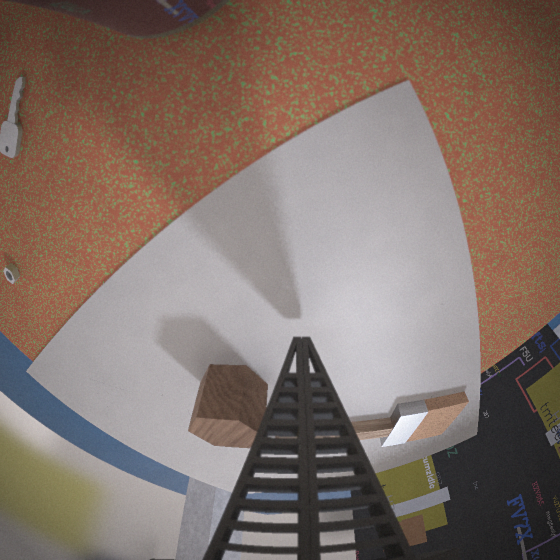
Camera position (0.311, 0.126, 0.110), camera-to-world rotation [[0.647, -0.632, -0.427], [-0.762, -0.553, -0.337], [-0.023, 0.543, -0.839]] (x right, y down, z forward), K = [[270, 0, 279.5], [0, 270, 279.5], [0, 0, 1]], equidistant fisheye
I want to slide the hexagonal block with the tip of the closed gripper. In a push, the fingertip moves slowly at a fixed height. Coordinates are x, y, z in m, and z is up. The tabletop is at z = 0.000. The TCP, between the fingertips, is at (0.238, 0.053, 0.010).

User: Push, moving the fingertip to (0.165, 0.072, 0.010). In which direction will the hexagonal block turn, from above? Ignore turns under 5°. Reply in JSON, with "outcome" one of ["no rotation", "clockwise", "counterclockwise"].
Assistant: {"outcome": "counterclockwise"}
